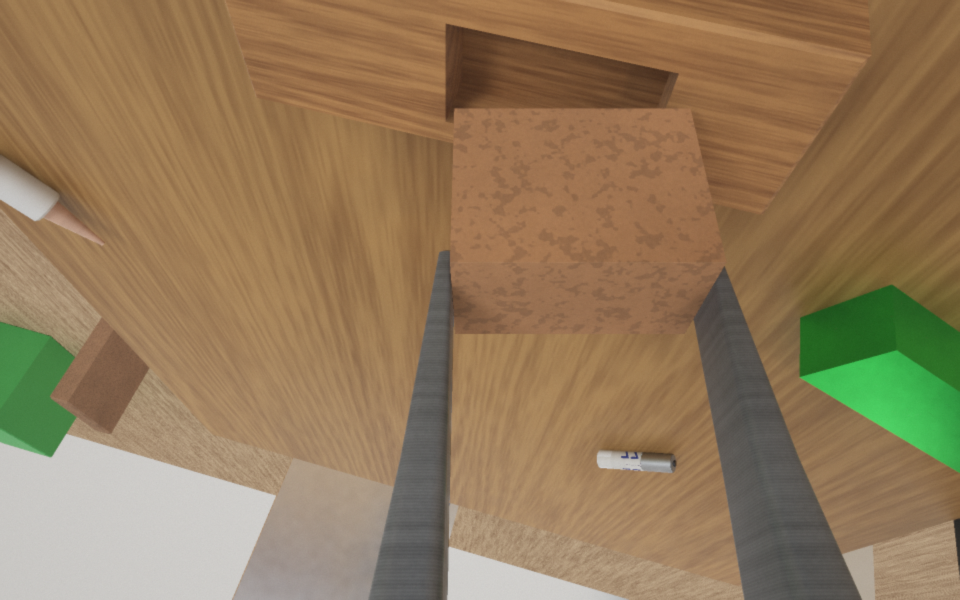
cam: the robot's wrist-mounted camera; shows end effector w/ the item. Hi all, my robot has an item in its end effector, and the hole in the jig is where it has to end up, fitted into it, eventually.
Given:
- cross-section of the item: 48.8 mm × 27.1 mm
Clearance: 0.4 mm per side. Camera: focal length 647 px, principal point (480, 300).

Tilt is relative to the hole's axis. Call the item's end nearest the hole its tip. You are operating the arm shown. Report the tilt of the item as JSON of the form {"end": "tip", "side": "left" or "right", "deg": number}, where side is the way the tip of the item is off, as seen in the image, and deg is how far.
{"end": "tip", "side": "left", "deg": 15}
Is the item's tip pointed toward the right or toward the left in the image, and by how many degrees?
Toward the left, 15°
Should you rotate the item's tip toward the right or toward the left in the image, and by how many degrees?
Toward the right, 15°
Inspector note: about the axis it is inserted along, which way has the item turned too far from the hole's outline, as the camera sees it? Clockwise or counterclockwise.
counterclockwise
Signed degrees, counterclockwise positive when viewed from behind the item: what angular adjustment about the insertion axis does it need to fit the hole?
-3
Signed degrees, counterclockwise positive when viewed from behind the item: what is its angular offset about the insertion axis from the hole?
+3
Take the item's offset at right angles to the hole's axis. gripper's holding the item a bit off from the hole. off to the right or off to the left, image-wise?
to the right
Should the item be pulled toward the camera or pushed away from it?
pulled
